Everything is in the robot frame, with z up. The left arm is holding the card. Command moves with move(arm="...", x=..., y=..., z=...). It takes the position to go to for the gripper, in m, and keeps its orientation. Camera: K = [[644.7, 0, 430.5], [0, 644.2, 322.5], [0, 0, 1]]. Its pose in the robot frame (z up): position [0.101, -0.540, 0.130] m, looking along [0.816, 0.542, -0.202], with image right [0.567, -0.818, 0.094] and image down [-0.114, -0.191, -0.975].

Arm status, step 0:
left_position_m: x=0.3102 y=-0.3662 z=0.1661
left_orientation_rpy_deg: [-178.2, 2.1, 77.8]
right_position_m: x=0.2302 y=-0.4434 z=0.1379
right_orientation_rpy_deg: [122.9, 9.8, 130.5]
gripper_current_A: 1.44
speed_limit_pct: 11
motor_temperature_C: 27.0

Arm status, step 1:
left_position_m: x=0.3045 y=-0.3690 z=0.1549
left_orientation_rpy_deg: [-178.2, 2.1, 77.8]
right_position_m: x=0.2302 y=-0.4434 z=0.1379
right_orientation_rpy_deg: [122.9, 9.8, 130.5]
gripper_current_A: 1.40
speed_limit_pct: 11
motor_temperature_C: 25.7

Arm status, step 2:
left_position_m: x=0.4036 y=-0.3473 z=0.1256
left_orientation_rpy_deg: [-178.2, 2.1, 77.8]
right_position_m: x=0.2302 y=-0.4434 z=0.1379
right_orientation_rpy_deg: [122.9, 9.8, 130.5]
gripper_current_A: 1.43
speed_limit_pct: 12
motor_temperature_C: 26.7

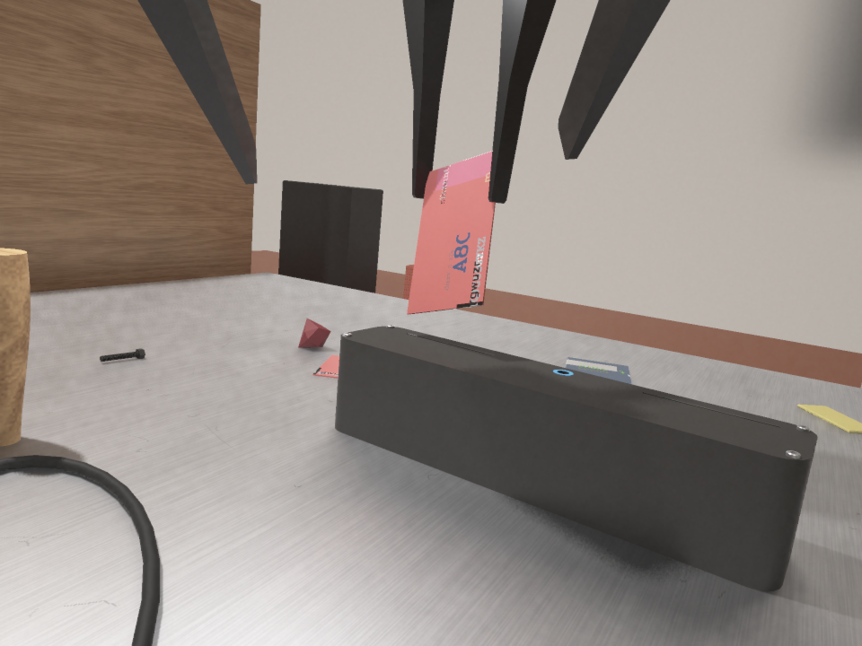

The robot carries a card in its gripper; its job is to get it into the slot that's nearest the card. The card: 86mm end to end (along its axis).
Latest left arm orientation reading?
[-178.2, 2.1, 77.8]
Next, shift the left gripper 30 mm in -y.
move(arm="left", x=0.4036, y=-0.3773, z=0.1256)
